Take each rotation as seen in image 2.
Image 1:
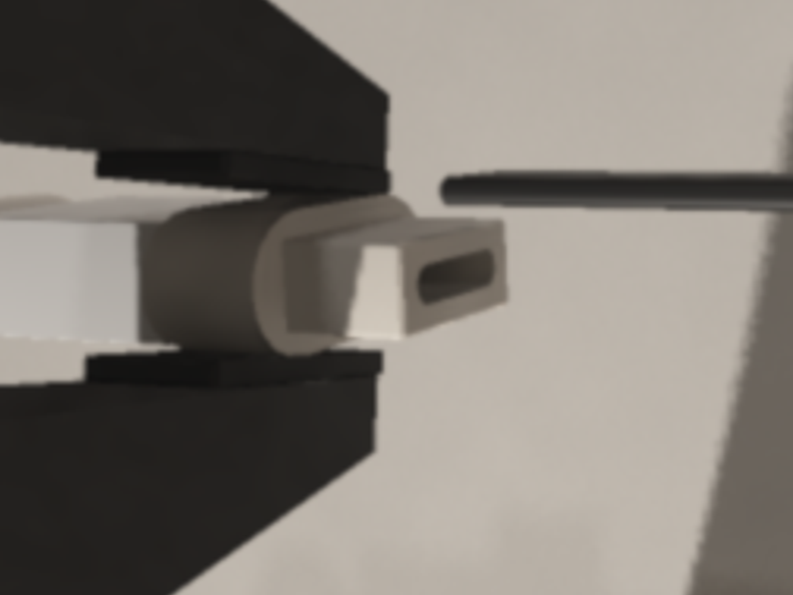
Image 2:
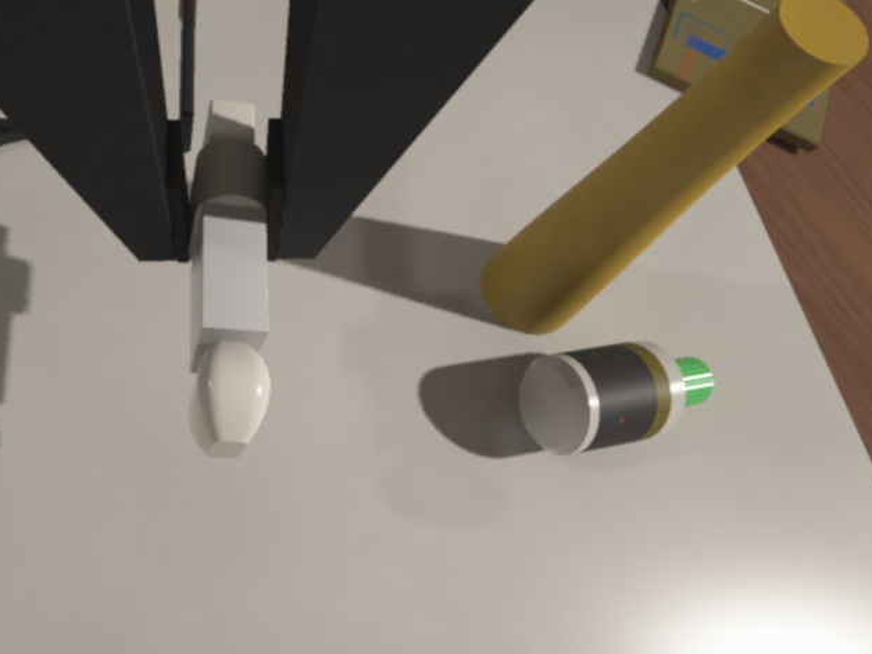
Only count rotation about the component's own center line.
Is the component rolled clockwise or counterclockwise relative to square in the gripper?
clockwise
